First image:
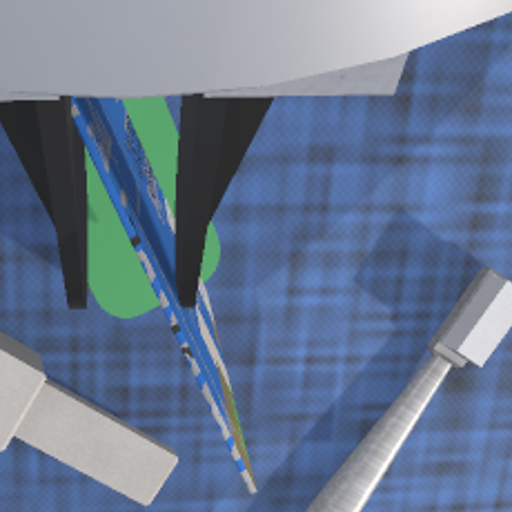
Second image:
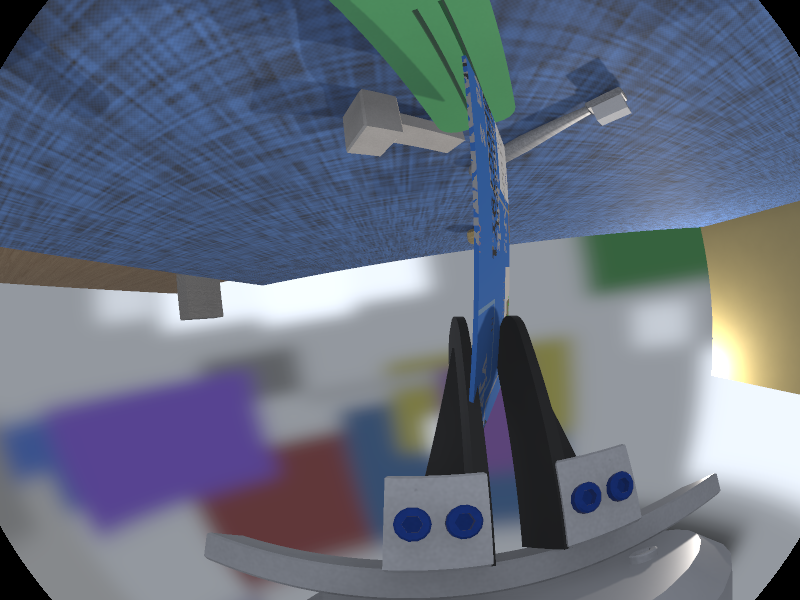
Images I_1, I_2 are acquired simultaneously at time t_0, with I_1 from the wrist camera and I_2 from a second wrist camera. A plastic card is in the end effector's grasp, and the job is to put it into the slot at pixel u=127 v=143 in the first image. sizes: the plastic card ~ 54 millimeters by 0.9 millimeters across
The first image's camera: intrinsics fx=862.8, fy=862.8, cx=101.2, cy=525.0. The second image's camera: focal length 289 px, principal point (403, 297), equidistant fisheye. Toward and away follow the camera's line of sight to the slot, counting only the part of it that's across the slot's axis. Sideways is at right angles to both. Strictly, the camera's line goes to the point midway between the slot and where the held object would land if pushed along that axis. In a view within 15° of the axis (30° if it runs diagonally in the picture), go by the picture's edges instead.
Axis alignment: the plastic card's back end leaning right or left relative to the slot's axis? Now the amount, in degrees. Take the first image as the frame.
Left, 9°
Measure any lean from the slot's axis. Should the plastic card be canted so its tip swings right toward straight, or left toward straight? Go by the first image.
Left
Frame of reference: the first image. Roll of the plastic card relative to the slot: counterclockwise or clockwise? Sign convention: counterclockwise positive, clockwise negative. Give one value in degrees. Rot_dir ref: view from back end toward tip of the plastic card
2
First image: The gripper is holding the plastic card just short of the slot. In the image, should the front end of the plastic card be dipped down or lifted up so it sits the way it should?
down
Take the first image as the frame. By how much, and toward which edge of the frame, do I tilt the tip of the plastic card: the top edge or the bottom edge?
8° toward the bottom edge
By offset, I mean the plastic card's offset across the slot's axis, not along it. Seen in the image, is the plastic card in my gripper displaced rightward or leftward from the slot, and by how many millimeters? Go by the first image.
Rightward, 2.7 mm
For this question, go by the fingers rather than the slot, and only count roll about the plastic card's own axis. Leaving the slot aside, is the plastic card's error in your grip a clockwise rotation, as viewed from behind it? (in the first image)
No
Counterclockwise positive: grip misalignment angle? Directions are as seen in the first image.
+26°
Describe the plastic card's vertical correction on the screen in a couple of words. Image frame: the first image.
Move it up
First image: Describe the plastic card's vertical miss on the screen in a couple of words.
Too far down
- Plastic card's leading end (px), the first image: (151, 171)
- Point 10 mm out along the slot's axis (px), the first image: (135, 143)
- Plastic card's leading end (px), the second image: (489, 112)
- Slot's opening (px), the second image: (471, 69)
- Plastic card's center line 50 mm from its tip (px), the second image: (497, 288)
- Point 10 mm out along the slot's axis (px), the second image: (481, 93)
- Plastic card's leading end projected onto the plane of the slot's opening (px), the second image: (477, 80)
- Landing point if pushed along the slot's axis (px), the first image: (140, 169)
